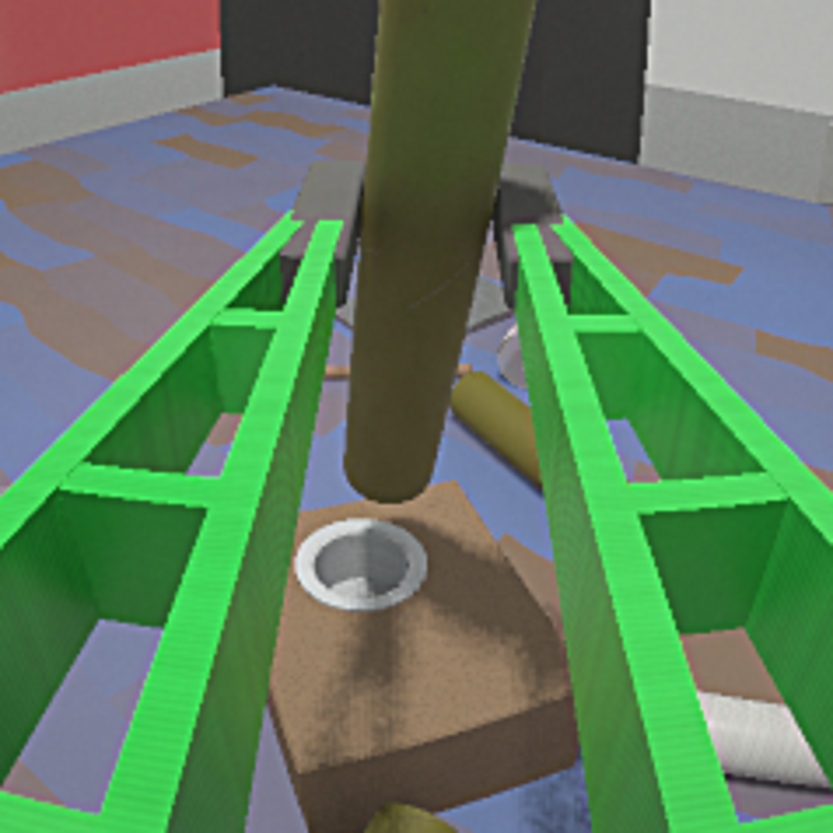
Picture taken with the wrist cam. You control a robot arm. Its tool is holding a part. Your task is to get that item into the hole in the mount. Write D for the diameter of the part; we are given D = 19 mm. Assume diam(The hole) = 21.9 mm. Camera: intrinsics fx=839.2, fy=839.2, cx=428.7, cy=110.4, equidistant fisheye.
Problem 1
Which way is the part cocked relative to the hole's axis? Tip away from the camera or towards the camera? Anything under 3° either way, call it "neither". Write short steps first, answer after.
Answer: If it were straight, the part would be seen about 51° from end-on
It's seen about 31° from end-on
Its rear end leans 51 - 31 = 20° towards the camera, so its tip points away from the camera
So: Away

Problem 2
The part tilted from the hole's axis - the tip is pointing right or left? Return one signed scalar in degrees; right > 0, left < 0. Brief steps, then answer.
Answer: Tip at x=388, y=465
50 mm back along its center line: x=411, y=314
If it were straight, that would be at x=386, y=252
The difference has a component of 21.0 px right
At about 5.74 px/mm, that's 21.0 / 5.74 = 3.7 mm
Its rear end leans asin(3.7 / 50) = 4° that way, so its tip points left
So: -4

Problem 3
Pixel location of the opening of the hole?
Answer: x=361, y=562

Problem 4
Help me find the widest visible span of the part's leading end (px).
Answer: 90 px

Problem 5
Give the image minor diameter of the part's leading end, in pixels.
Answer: 75 px

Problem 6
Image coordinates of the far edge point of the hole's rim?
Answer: x=360, y=530

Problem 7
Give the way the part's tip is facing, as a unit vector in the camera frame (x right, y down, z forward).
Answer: [-0.11, 0.81, 0.57]

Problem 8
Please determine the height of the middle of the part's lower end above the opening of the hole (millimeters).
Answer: 29.9 mm

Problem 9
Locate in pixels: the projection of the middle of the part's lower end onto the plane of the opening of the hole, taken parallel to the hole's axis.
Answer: x=390, y=562

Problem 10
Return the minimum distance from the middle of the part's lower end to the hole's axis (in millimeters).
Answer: 6.6 mm
